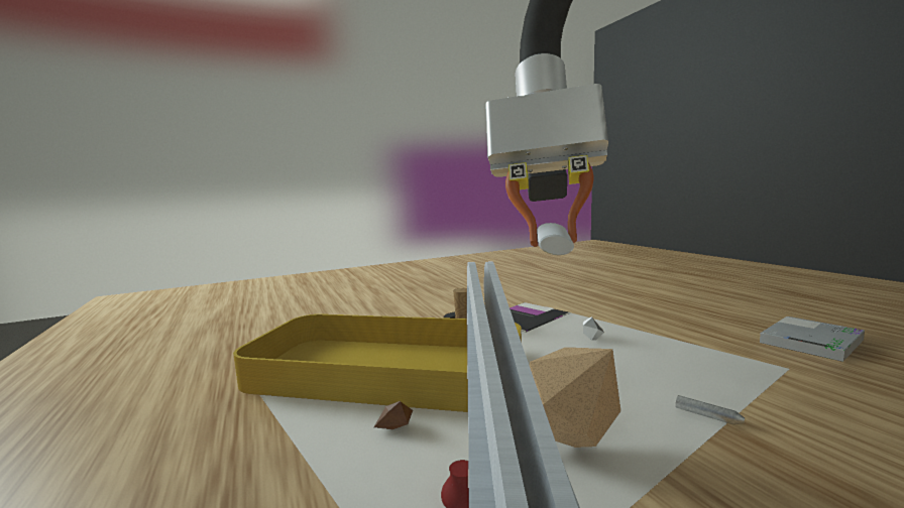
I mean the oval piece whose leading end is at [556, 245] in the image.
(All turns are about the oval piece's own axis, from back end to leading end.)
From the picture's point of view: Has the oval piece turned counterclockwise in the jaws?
no
